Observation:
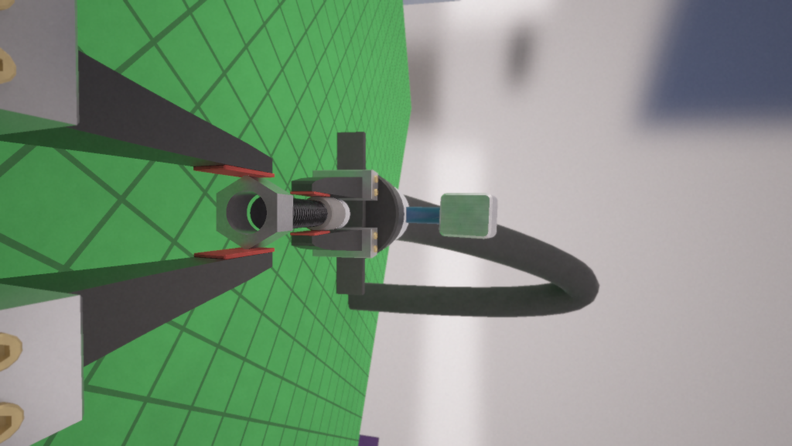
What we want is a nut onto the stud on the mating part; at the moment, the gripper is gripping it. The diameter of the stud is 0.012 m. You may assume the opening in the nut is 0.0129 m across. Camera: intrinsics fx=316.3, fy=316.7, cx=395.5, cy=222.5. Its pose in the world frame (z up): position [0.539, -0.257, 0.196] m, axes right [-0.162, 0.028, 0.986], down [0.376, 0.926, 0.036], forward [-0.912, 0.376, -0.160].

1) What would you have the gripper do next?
It's lined up and straight, so push it straight on.

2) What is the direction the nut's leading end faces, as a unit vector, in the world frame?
[-0.94, 0.35, -0.03]

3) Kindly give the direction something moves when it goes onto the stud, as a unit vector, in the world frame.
[-0.94, 0.35, -0.02]

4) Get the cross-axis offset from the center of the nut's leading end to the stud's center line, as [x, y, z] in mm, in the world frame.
[0.1, 0.2, 0.1]
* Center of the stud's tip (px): (265, 213)
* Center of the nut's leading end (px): (265, 212)
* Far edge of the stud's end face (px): (249, 213)
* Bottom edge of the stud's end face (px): (265, 230)
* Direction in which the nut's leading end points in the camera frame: [0.14, -0.03, 0.99]
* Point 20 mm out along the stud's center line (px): (224, 212)
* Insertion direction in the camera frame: [0.14, -0.03, 0.99]
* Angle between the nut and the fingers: 11°
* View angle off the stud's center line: 30°
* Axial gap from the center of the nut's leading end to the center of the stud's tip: 0.2 mm
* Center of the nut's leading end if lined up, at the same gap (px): (265, 213)
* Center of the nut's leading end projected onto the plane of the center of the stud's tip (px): (265, 212)
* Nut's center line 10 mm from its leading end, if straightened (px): (246, 212)
